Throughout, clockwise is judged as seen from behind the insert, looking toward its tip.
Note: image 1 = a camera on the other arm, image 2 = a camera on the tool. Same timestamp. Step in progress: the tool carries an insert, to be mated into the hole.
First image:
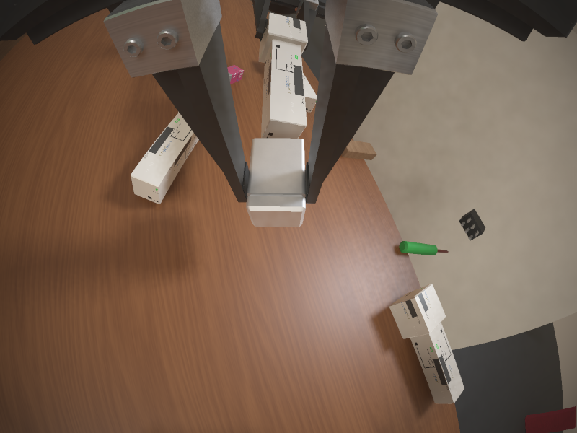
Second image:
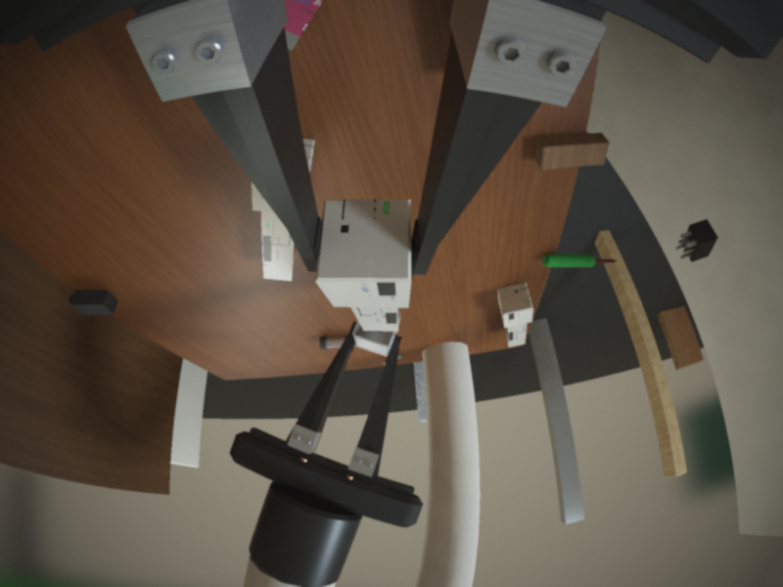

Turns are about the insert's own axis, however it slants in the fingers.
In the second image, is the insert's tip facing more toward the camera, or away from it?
Away

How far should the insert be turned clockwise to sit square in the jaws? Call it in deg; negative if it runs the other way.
0.2
